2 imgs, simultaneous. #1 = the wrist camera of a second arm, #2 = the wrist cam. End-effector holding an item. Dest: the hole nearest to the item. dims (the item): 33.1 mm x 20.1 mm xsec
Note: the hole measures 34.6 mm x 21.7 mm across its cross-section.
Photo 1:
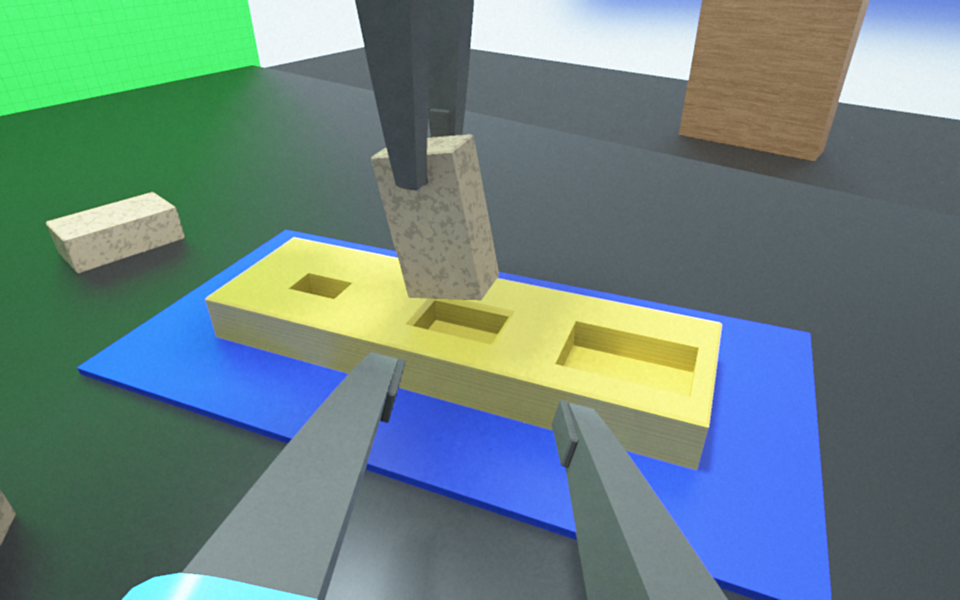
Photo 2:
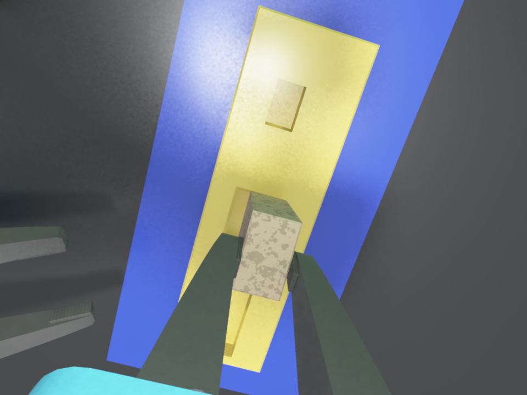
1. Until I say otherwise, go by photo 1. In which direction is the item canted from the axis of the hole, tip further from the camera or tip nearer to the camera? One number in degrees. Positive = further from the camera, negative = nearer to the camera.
-4

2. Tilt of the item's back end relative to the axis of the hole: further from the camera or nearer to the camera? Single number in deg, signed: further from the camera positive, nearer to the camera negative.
4

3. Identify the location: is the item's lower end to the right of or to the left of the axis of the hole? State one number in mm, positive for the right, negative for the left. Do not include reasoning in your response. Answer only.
-2

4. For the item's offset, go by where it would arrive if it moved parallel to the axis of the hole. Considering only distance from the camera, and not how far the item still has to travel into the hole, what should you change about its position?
Move it closer to the camera

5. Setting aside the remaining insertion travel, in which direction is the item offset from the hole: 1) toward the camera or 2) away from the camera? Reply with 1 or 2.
2

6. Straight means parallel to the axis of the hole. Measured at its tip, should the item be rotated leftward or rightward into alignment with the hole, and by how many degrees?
Leftward, 10°

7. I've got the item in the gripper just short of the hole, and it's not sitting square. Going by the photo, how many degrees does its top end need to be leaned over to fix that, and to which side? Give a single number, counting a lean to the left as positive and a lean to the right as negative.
-10°
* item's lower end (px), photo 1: (454, 287)
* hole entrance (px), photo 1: (461, 317)
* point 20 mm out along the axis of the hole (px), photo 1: (459, 275)
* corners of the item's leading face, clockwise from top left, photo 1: (430, 276), (497, 277), (481, 300), (410, 297)
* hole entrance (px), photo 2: (248, 223)
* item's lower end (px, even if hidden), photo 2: (260, 224)
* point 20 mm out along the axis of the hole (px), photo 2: (247, 237)
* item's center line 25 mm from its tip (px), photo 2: (262, 235)
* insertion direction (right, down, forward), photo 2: [0.00, -0.30, 0.95]
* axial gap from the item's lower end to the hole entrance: 10 mm
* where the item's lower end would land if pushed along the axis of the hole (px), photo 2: (260, 217)
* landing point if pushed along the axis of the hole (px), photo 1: (455, 308)

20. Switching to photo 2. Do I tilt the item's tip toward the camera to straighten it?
Yes.
